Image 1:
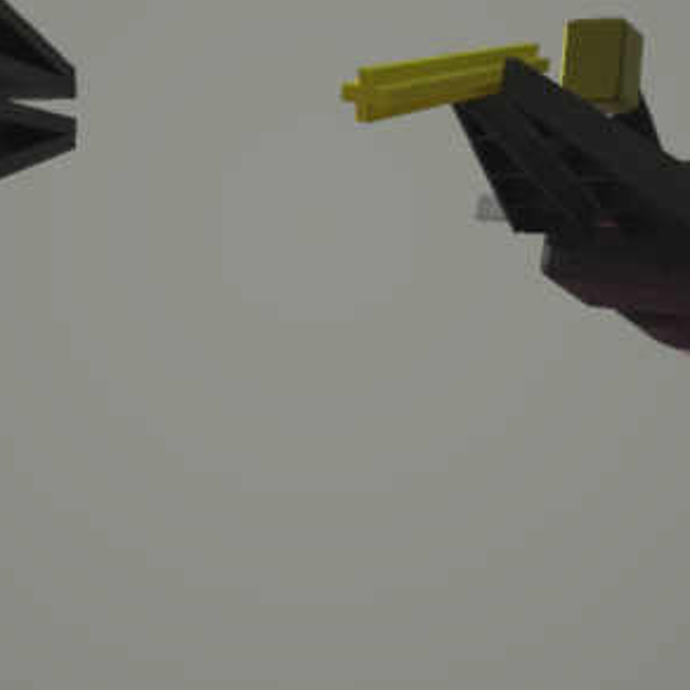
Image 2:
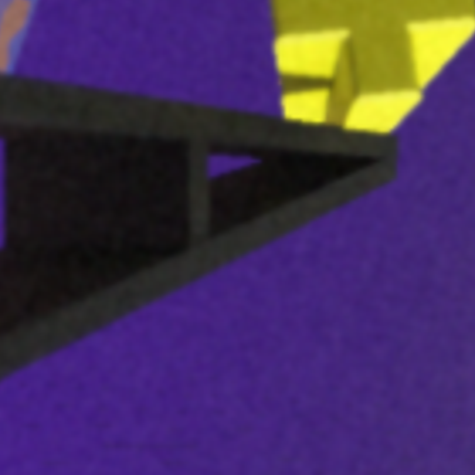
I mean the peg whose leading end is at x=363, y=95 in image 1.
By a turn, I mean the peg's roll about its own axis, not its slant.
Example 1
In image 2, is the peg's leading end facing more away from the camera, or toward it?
away

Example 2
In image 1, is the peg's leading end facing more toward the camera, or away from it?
toward

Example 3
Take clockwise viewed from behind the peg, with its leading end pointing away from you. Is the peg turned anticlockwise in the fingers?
yes

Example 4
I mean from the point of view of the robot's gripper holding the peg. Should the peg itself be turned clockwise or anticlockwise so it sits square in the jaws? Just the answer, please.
clockwise

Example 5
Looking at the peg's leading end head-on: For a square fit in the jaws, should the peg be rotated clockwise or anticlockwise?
anticlockwise
